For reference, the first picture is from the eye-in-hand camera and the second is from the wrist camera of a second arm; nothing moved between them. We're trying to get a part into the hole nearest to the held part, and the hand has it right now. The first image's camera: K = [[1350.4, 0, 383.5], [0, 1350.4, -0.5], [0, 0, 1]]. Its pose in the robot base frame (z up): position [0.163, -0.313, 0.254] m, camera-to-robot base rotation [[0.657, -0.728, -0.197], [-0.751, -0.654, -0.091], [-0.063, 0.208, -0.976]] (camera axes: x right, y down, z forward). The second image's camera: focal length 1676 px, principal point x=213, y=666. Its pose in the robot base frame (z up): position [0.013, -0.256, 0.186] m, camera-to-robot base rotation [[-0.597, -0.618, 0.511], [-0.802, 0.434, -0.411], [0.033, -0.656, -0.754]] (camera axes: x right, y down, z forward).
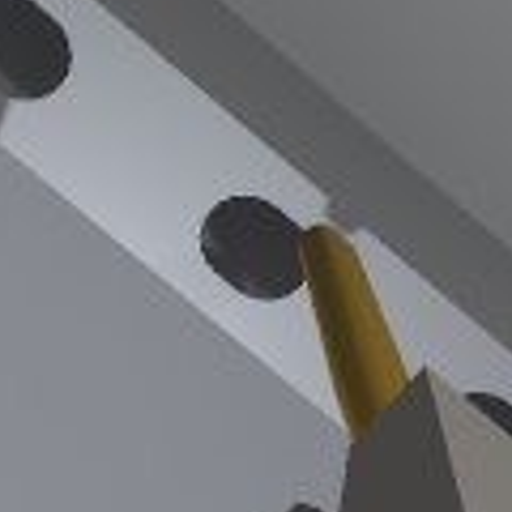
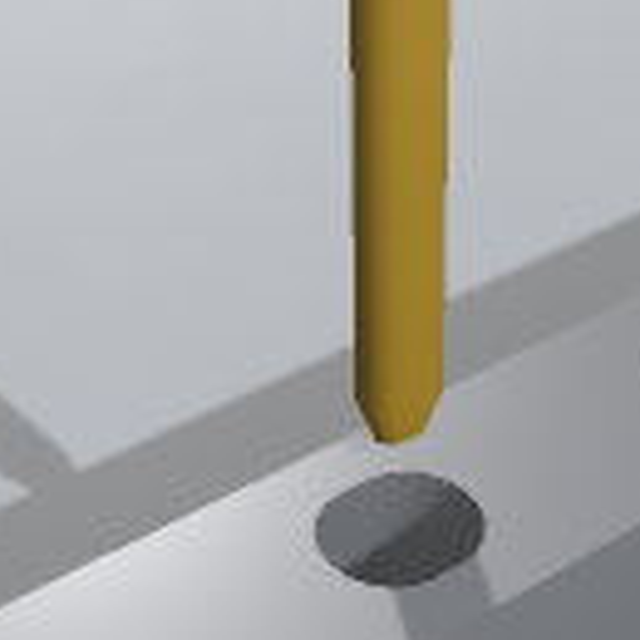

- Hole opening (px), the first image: x=255, y=248
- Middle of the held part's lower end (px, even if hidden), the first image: x=325, y=245
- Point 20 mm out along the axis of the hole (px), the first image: x=230, y=310
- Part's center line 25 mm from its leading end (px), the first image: x=343, y=297
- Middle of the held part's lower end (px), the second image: x=399, y=432
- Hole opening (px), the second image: x=400, y=527
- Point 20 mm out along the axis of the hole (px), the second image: x=428, y=354
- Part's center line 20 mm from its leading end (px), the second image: x=399, y=231
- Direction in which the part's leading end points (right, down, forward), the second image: [0.06, 0.80, 0.60]
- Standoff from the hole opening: 3 mm
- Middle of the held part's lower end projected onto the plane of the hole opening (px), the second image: x=396, y=453
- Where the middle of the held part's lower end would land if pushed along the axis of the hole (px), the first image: x=327, y=237

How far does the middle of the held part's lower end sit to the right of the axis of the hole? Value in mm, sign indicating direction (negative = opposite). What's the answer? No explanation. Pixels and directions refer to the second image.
-1

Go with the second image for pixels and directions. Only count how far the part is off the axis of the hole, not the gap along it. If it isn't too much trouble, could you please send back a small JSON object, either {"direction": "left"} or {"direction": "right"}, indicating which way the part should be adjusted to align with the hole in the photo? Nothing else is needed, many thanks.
{"direction": "right"}

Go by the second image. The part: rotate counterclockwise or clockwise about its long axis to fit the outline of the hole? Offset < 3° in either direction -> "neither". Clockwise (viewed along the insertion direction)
neither

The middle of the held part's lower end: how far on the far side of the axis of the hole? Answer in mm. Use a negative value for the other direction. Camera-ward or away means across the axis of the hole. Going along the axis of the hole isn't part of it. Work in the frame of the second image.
10

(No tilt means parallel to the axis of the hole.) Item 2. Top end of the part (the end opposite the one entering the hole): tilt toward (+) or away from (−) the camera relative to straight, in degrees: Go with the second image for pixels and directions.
-11°

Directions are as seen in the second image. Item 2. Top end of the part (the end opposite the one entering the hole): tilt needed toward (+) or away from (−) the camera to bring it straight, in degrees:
11°

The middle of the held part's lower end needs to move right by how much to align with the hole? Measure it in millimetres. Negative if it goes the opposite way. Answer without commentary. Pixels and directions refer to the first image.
-9

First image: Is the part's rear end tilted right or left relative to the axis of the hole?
Right

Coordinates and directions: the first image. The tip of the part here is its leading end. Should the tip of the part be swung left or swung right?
It should be swung right.

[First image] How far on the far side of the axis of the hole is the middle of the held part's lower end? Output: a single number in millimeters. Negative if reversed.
-5
